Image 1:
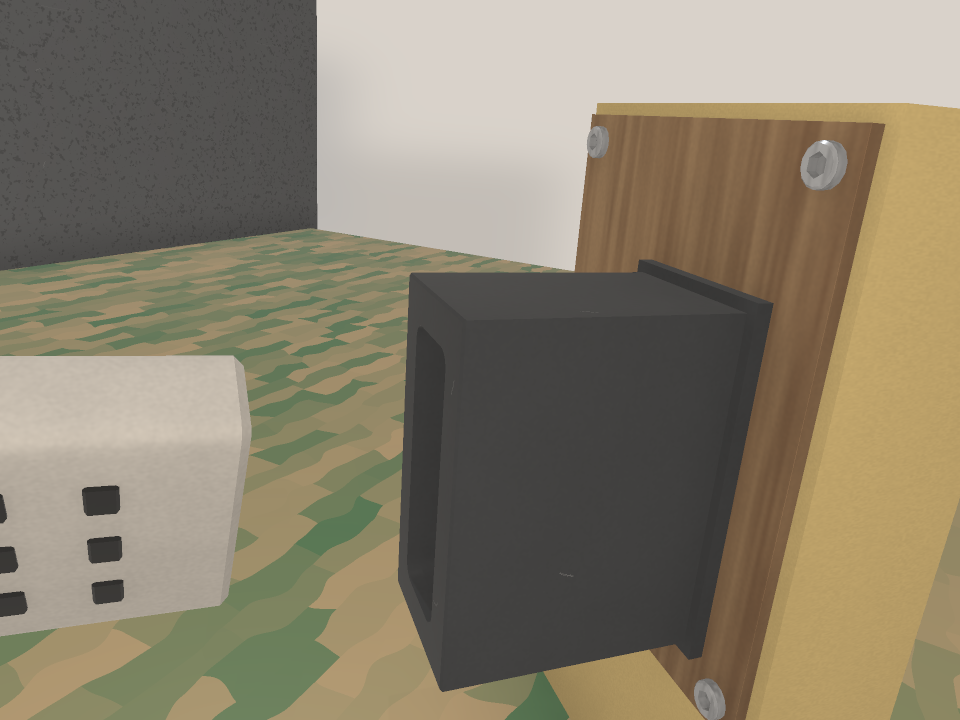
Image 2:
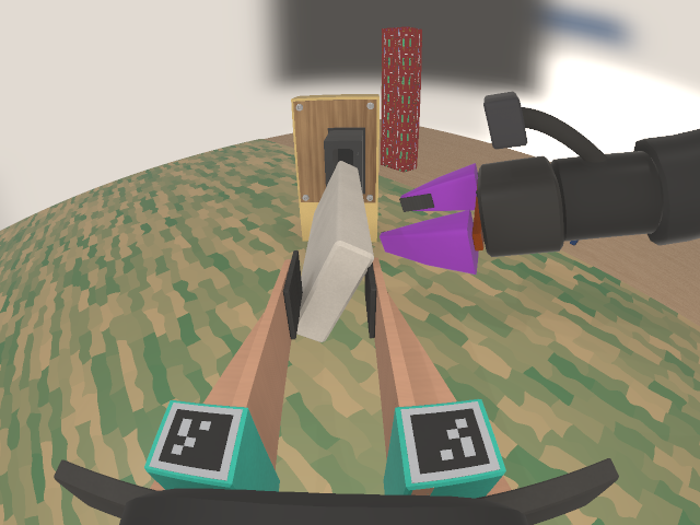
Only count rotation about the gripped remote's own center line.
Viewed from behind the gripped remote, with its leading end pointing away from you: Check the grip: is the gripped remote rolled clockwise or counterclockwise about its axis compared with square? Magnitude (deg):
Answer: Clockwise, 27°
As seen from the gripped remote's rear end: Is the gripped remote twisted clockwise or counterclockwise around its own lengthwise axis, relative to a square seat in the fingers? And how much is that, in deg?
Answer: Clockwise, 27°
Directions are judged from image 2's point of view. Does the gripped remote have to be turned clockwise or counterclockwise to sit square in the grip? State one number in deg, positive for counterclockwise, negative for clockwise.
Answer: 27
